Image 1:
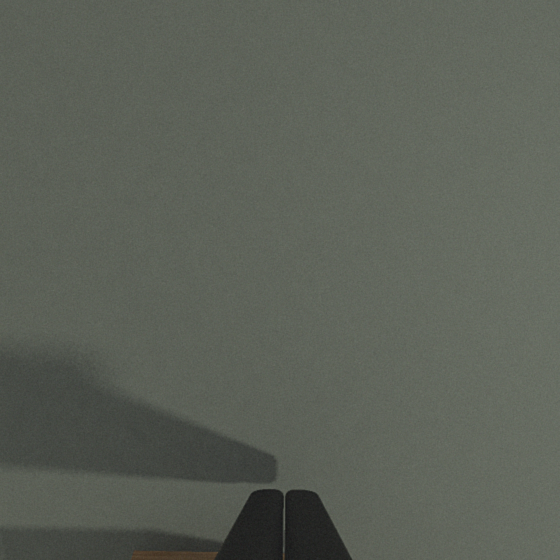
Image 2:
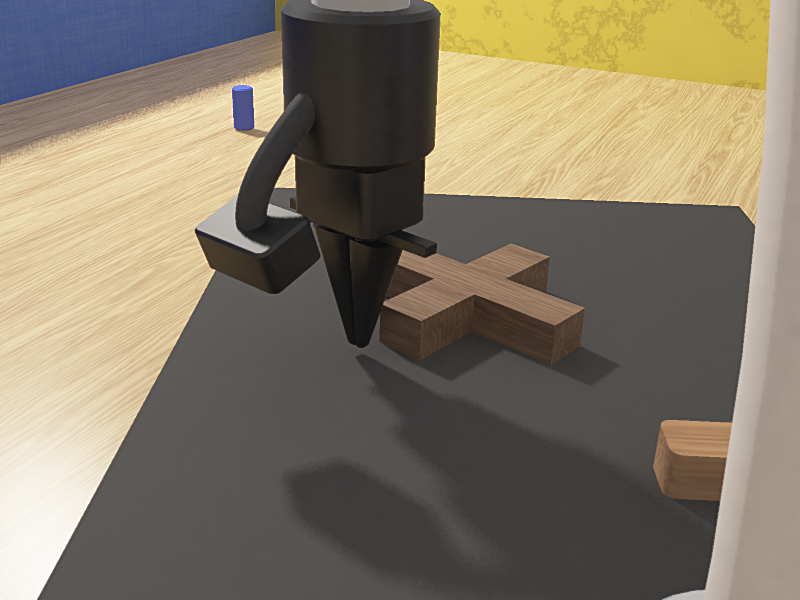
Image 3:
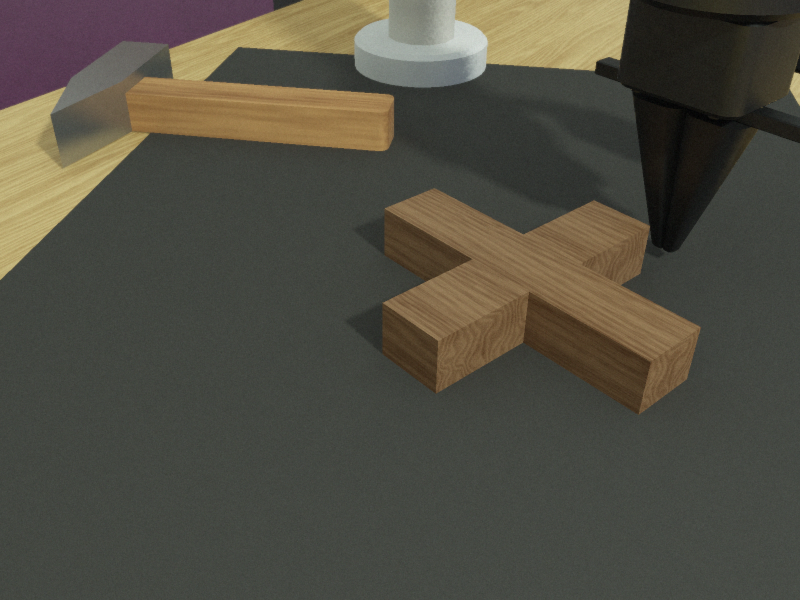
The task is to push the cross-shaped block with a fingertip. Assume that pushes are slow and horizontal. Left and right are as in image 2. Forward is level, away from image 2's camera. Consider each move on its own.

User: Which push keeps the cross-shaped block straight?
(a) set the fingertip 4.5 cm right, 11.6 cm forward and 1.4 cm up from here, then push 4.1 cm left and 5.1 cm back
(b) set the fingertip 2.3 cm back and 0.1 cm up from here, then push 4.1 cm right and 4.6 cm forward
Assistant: (b)
